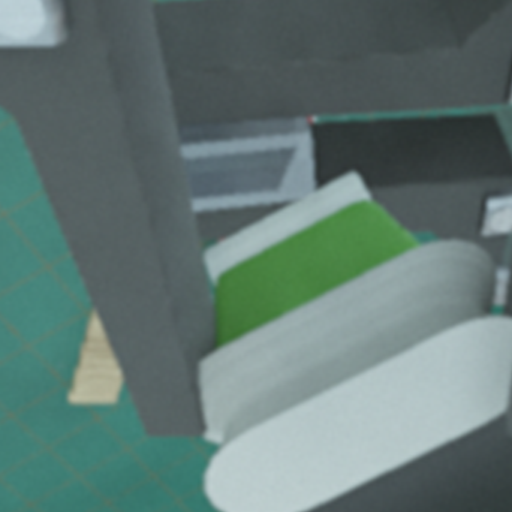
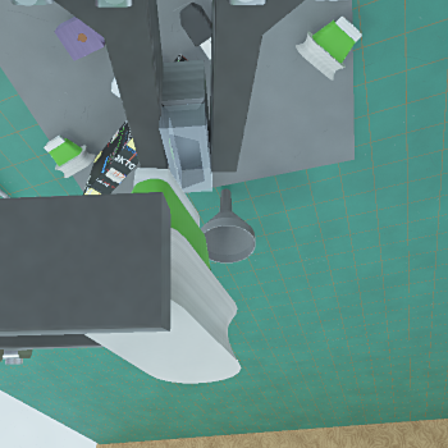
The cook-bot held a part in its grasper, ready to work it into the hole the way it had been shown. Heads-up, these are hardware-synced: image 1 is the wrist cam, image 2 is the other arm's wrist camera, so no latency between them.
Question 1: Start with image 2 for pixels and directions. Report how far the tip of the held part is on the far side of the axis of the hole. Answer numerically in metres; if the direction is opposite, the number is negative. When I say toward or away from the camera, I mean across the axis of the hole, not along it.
-0.0084
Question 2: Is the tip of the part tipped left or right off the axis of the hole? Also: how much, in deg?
right, 1 degree
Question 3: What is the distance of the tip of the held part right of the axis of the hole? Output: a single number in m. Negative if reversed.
-0.0039
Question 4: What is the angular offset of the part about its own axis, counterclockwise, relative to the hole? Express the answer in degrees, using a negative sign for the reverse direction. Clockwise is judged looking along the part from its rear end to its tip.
18
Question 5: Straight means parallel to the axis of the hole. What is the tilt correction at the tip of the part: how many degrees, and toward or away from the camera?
10° toward the camera
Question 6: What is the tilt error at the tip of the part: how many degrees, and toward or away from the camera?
10° away from the camera
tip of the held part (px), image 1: (286,227)
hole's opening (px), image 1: (216,176)
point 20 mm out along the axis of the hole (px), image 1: (226,273)
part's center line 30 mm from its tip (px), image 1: (357,390)
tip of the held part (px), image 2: (172,196)
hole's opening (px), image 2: (189,163)
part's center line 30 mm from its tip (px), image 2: (166,316)
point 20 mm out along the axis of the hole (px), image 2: (188,230)
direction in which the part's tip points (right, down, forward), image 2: [0.01, -0.80, 0.61]
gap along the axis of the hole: 0.0156 m
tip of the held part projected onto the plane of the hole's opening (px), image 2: (174,142)
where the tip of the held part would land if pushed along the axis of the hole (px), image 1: (274,153)
